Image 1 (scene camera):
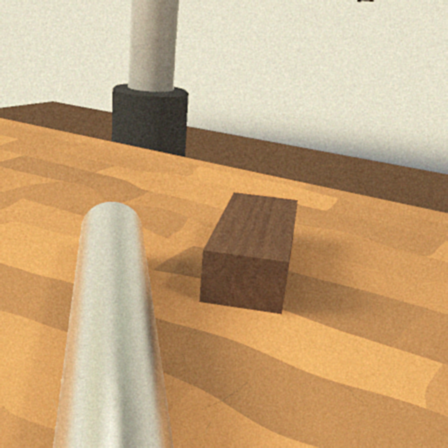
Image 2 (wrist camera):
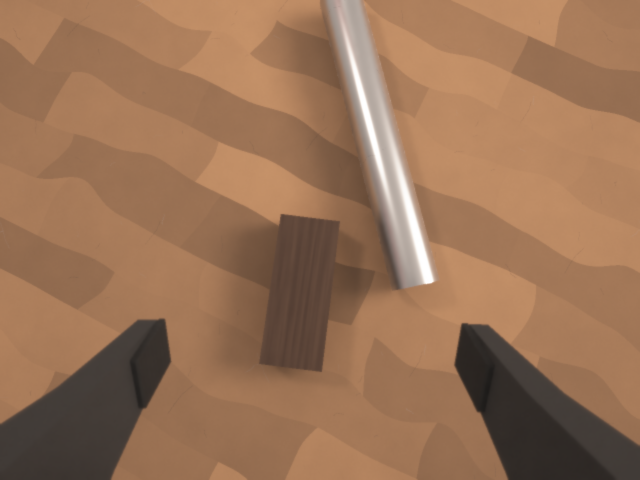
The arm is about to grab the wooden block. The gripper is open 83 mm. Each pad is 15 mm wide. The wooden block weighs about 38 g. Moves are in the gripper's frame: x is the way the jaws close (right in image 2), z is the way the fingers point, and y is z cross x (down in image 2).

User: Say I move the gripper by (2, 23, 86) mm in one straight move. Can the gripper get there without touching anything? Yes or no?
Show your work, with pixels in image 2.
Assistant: Path of the gripper's tip: (313, 342) to (318, 279)
Height above the table: 123 mm to 37 mm
Nothing is in the way.
Answer: Yes

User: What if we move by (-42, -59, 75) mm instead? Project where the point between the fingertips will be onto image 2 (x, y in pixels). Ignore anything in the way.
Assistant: (214, 109)

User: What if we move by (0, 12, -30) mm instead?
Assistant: (311, 466)

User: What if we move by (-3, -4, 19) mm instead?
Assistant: (304, 297)

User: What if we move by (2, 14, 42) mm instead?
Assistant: (319, 307)
